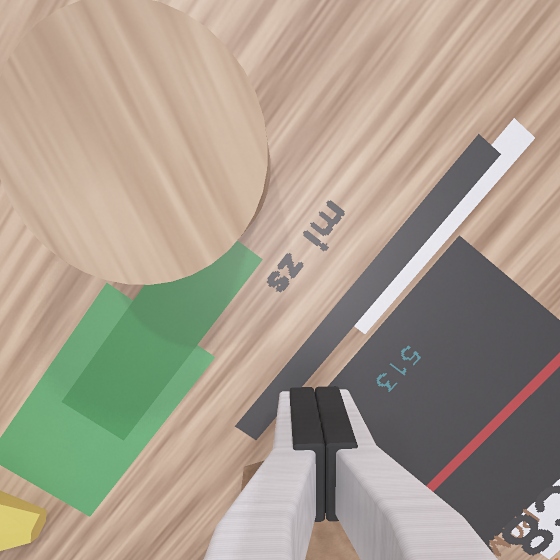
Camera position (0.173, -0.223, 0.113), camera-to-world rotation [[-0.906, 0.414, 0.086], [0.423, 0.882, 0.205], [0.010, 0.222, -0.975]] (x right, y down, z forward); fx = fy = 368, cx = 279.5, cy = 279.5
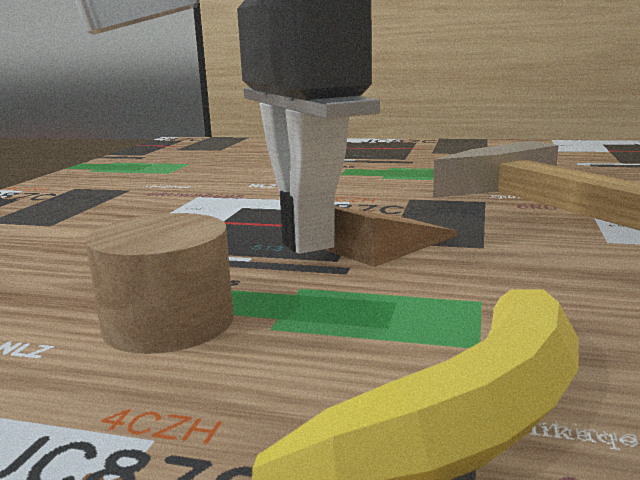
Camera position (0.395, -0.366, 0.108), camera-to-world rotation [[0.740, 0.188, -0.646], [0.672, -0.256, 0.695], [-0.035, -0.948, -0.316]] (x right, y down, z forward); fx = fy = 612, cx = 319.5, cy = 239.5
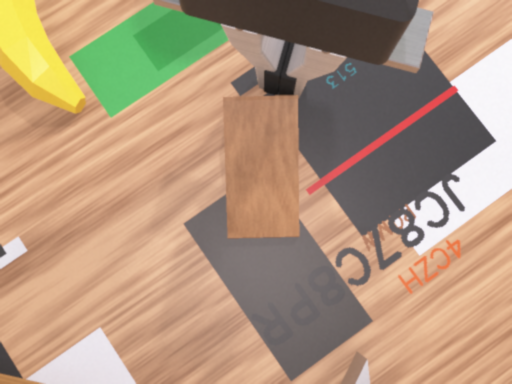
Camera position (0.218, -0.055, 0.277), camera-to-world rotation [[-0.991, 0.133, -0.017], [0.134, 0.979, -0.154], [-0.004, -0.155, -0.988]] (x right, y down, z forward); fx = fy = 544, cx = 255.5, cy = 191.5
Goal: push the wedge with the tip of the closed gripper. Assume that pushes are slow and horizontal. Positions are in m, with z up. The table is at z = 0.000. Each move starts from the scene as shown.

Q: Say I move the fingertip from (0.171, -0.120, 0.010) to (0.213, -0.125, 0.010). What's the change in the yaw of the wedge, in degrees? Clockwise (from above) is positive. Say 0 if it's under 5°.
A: -24

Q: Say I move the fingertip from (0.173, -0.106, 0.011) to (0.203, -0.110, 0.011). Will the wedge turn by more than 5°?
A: Yes.

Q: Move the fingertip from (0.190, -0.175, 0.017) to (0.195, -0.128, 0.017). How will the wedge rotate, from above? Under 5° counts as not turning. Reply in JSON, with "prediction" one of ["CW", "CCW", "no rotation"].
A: {"prediction": "CW"}
